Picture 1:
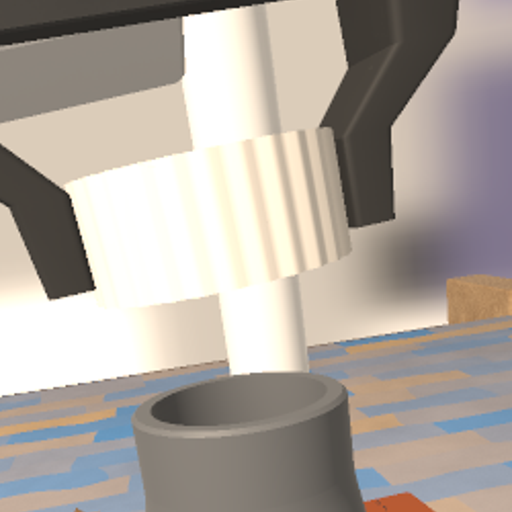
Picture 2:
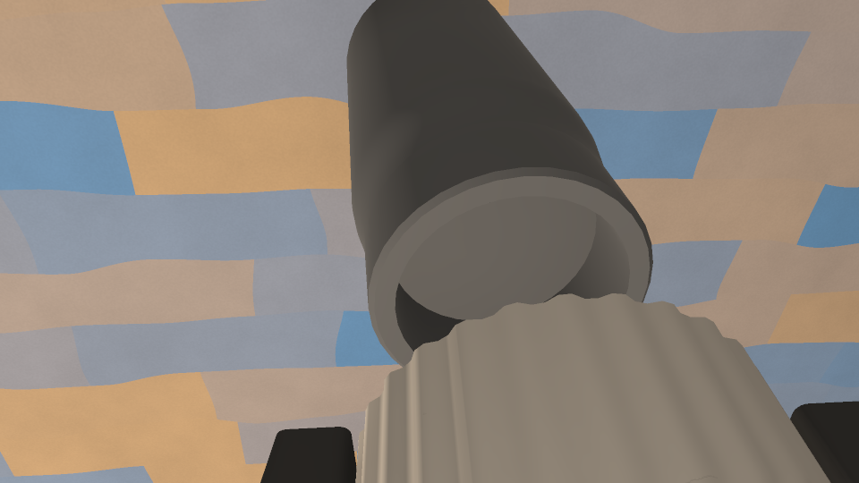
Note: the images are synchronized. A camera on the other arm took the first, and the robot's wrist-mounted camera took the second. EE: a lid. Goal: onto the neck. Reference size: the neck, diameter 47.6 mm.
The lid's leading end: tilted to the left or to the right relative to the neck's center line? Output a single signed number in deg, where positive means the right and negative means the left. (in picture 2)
+4
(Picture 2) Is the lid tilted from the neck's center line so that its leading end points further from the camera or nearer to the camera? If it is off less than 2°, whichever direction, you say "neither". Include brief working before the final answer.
If it were straight, the lid would be seen about 56° from end-on
It's seen about 55° from end-on
Its tail end leans 56 - 55 = 1° nearer to the camera, so its leading end points further from the camera
Final answer: neither
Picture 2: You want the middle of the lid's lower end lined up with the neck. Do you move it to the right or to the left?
right
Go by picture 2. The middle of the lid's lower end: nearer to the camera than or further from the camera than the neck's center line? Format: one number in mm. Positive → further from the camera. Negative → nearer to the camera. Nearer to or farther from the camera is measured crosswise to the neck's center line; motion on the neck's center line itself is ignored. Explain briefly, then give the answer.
Picture 2: leading end at [558, 447], neck at [513, 298]
Picture 1: leading end at [224, 275], neck at [238, 397]
Let g be the gap along the axis, d the offset away from picture 2's camera, and s the offset to the right in picture 2
s ≈ -1.0 mm
In picture 2 it looks 20.3 mm out along the axis: 0.68 g + 0.73 d + 0.01 s = 20.3
In picture 1 it looks 25.1 mm out along the axis: 0.97 g - 0.22 d + 0.12 s = 25.1
Solving: g = 26.7 mm, d = 3.0 mm
Final answer: +3.0
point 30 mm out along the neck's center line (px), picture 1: [219, 258]
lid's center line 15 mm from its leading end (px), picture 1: [208, 200]
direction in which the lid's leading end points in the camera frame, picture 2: [-0.04, -0.57, 0.82]
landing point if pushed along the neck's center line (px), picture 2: [512, 312]
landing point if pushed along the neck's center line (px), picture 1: [241, 401]
